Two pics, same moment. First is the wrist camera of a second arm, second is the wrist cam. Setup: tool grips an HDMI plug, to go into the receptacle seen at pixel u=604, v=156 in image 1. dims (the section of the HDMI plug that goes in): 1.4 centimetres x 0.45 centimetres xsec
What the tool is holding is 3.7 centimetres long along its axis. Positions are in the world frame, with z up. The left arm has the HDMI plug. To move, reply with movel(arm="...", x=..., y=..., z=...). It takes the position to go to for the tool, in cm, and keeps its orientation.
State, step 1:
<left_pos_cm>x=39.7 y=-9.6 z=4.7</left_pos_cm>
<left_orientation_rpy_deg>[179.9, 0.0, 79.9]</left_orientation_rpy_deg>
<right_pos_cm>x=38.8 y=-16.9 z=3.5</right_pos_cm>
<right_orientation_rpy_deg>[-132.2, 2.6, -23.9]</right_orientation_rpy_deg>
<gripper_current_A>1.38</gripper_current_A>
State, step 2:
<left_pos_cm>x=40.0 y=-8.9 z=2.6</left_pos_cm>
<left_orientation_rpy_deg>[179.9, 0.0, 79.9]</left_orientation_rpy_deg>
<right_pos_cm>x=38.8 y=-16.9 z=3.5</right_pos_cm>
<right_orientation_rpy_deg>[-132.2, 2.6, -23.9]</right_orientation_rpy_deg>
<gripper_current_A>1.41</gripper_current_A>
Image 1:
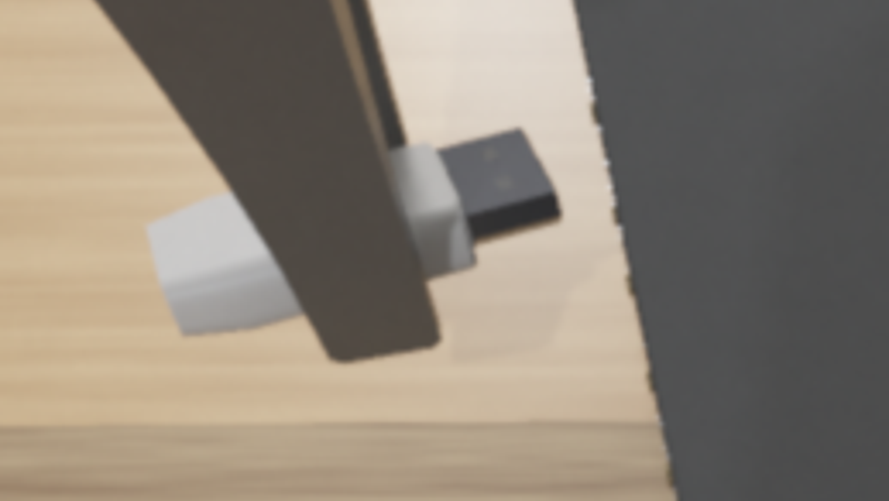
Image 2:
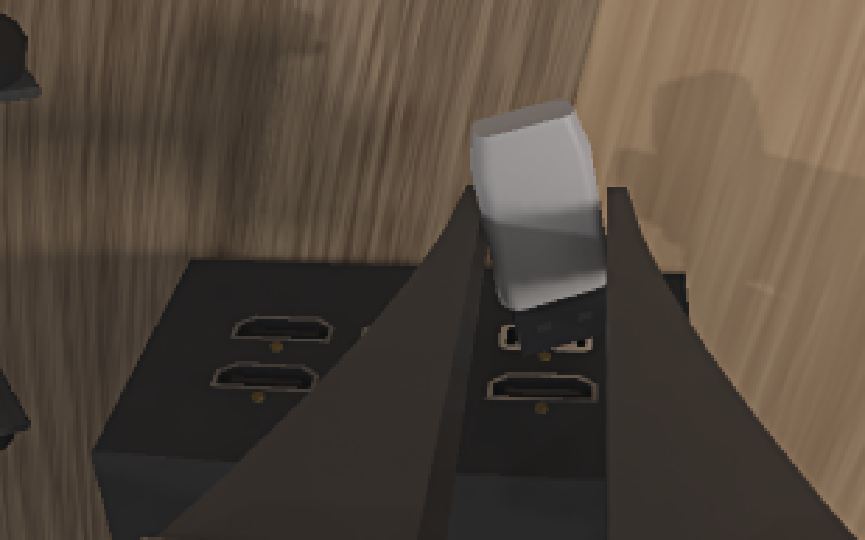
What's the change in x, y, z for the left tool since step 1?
x=0.3 y=0.7 z=-2.1
